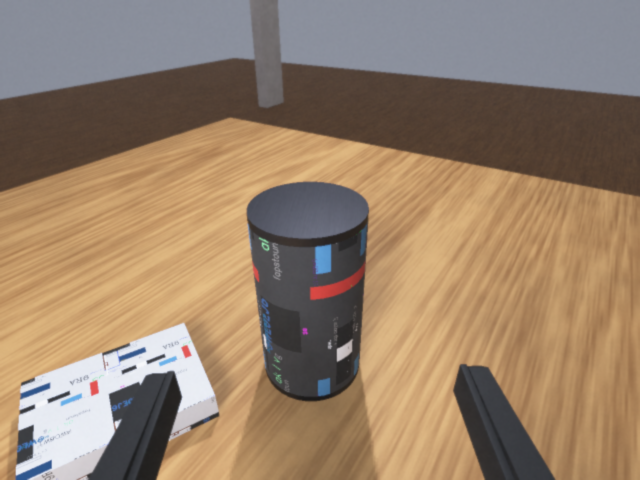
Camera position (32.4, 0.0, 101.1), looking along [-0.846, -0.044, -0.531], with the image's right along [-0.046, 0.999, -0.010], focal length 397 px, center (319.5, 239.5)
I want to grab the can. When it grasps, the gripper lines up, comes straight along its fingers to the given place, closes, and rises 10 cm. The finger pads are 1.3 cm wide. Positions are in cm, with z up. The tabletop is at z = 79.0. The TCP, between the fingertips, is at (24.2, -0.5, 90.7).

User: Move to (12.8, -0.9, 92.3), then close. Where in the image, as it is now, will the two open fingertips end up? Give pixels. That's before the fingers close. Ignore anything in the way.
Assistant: (239, 184) and (401, 181)

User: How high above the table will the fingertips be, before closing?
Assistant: 13.3 cm

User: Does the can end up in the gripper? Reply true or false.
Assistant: false

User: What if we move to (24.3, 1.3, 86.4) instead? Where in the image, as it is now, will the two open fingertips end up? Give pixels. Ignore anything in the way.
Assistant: (249, 463) and (485, 457)

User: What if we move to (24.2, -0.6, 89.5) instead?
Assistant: (183, 407) and (446, 401)

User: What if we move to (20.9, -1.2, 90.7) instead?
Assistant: (191, 309) and (416, 304)

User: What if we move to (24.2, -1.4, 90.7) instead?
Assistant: (152, 382) and (428, 376)
